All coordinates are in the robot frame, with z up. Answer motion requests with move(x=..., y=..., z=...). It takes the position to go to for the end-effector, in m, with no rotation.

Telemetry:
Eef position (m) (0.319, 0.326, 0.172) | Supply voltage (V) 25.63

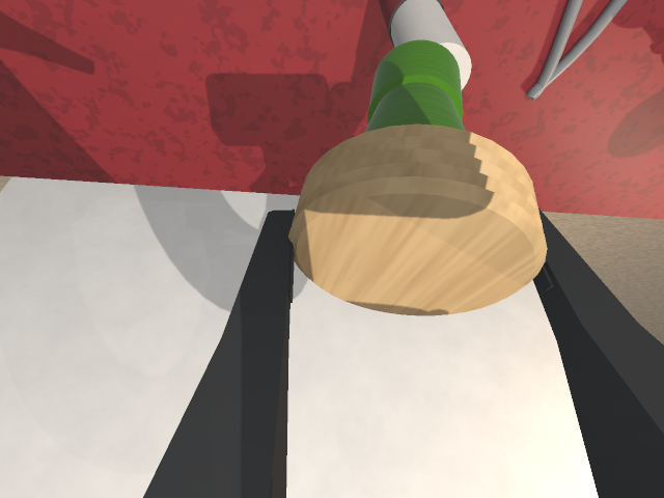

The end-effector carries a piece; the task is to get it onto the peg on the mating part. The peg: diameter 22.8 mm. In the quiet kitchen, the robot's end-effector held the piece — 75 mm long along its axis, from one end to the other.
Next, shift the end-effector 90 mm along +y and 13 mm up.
move(x=0.319, y=0.416, z=0.185)
